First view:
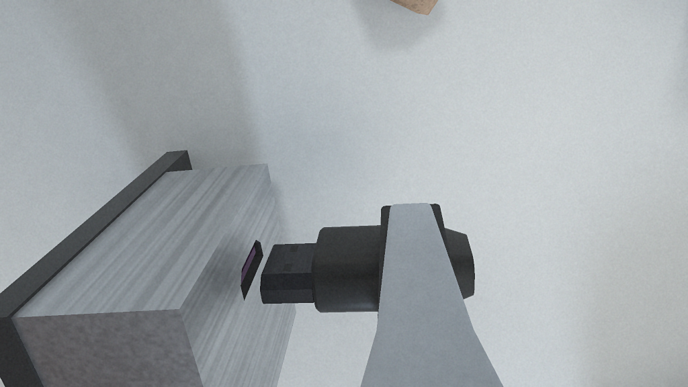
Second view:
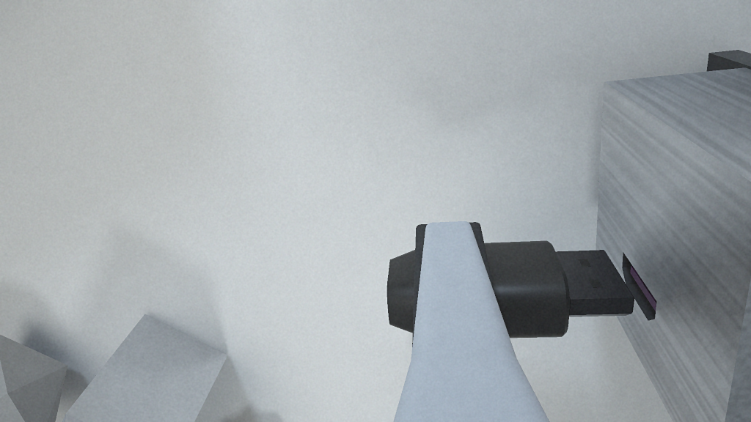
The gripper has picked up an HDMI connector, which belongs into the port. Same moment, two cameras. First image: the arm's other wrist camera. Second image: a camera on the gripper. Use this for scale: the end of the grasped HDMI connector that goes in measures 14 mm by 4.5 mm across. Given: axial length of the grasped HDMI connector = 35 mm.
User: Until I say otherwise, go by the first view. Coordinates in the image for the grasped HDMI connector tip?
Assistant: (268, 269)
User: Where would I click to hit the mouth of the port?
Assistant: (251, 265)
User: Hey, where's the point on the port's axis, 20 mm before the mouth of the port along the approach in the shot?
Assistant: (363, 258)
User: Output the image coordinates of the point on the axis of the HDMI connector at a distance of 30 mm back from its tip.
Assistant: (440, 264)
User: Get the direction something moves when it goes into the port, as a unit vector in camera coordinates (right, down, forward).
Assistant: [-0.99, 0.08, 0.12]
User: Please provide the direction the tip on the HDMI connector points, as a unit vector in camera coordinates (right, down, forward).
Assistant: [-0.99, 0.04, 0.11]
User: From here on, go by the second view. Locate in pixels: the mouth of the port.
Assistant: (637, 288)
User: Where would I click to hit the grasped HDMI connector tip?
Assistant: (617, 284)
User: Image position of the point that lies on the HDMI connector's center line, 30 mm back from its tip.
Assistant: (420, 290)
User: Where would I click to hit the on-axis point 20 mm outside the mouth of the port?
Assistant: (504, 295)
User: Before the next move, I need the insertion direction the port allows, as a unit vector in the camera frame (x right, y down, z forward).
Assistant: [0.99, -0.08, -0.12]
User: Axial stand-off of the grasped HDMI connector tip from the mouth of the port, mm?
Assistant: 3.0 mm
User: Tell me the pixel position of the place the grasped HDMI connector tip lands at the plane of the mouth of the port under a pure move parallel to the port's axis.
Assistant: (638, 283)
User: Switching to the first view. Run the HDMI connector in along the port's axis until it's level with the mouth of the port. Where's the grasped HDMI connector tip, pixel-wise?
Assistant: (252, 270)
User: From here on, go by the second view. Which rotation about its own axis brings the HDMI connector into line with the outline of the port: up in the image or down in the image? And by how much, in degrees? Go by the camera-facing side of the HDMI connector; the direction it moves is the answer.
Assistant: 0°
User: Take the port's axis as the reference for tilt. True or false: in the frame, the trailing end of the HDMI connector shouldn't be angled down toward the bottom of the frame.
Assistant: False
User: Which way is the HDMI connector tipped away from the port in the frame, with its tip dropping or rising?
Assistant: dropping
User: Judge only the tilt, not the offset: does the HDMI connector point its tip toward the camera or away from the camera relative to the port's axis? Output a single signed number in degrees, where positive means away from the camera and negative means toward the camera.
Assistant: 1
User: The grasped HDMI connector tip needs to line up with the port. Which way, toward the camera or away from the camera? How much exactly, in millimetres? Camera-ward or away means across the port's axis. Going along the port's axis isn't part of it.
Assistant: away, 0.7 mm
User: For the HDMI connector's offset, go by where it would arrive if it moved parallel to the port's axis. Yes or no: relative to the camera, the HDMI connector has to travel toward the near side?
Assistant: No
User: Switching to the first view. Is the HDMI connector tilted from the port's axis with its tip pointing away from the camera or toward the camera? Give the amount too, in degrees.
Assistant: toward, 1°
